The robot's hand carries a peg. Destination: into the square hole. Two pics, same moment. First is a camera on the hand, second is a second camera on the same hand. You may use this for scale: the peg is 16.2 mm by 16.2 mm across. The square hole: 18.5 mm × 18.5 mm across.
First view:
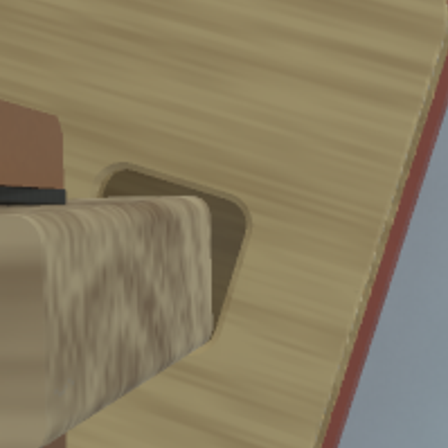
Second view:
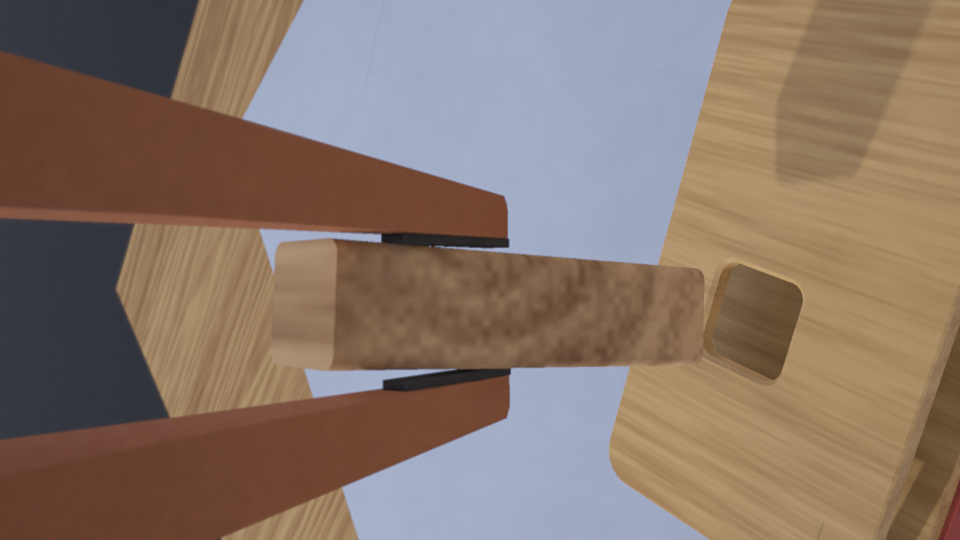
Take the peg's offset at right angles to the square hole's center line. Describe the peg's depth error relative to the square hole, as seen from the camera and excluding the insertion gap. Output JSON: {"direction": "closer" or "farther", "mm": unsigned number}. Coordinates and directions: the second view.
{"direction": "farther", "mm": 1.9}

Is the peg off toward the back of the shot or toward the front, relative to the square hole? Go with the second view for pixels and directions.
Toward the back

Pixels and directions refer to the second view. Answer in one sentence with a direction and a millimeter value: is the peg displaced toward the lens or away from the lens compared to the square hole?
It is displaced 1.9 mm away from the lens.

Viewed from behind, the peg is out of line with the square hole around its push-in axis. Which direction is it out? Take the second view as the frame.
Counterclockwise

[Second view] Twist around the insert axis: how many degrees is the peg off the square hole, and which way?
18°, counterclockwise
